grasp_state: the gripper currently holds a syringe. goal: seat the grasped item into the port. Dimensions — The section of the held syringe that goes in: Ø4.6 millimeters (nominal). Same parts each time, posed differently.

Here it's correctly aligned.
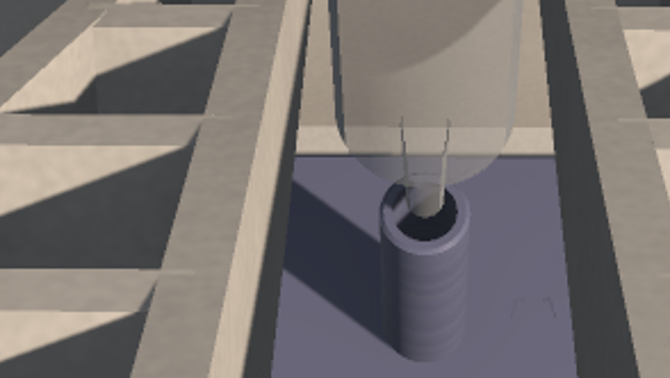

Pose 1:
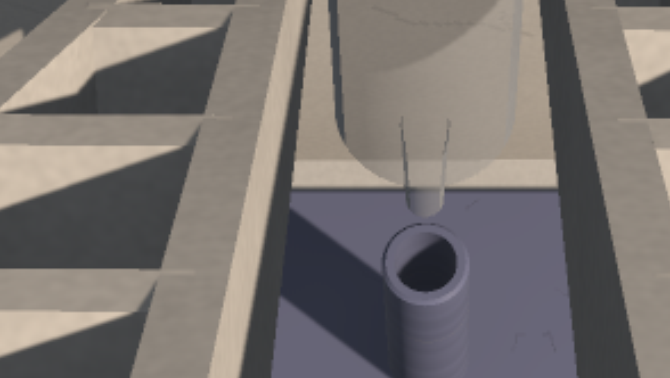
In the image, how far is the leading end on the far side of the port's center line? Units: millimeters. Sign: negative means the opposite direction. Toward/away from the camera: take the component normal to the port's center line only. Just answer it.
1
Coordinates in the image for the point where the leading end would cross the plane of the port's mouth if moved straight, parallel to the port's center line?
[426, 251]
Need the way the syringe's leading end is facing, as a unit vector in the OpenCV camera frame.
[0.01, 0.68, 0.74]

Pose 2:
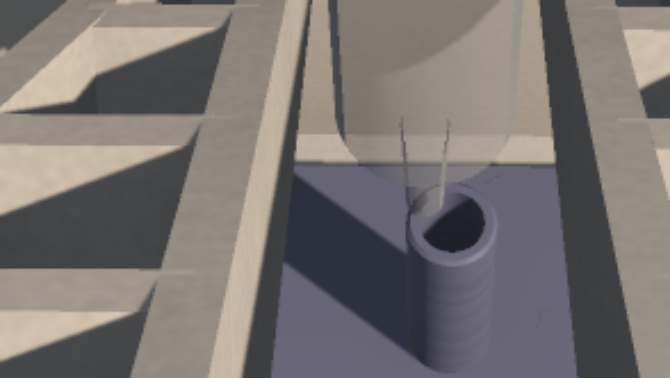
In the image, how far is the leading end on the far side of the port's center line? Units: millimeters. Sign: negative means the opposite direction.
1
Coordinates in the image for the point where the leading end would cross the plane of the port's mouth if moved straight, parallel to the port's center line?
[424, 208]
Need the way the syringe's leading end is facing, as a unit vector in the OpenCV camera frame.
[0.01, 0.68, 0.74]

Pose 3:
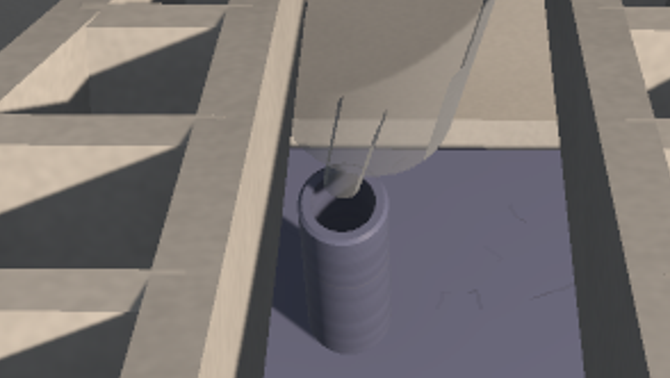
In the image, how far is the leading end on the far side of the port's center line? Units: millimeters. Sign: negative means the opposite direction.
1
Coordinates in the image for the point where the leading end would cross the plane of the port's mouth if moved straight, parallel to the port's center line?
[342, 189]
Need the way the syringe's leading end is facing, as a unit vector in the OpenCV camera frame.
[-0.15, 0.64, 0.75]

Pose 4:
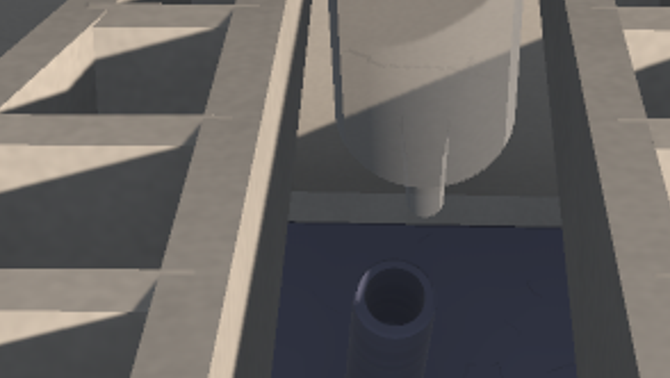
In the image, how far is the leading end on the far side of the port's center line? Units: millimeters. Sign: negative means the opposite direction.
0
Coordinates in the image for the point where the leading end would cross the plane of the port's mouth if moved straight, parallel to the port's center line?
[410, 296]
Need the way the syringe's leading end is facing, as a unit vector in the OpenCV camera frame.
[0.01, 0.68, 0.74]

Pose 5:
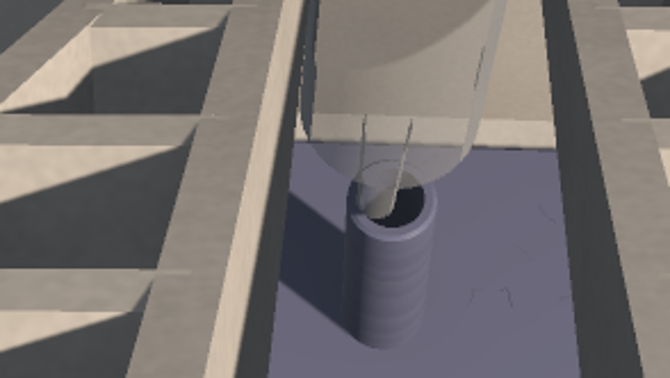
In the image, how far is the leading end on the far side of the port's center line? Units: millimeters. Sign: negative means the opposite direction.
-2
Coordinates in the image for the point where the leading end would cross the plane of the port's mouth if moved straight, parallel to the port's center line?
[374, 211]
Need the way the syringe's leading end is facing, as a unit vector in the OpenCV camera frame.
[-0.09, 0.68, 0.73]

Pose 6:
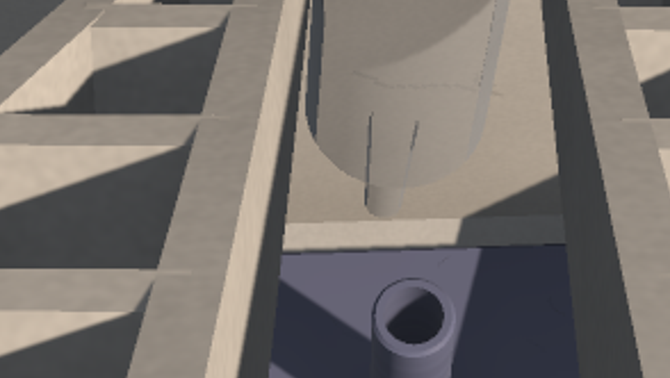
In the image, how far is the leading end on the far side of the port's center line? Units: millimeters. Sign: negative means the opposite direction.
1
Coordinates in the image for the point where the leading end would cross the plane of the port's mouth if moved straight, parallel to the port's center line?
[380, 308]
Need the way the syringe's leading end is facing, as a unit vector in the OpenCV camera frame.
[-0.07, 0.68, 0.73]

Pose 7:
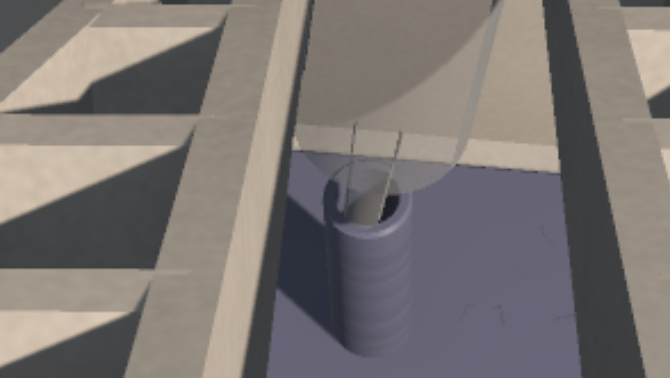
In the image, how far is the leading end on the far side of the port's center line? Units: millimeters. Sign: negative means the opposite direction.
-3
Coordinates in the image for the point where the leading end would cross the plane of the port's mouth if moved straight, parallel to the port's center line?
[363, 226]
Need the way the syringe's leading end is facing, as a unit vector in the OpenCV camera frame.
[-0.11, 0.70, 0.71]
